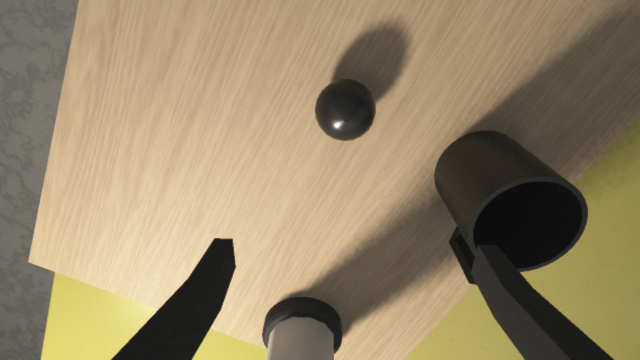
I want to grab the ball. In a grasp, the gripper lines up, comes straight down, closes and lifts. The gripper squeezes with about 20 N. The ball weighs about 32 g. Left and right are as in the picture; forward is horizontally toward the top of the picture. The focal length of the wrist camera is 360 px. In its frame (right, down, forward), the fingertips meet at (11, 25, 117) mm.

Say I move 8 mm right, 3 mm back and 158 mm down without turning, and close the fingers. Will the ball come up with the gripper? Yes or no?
No
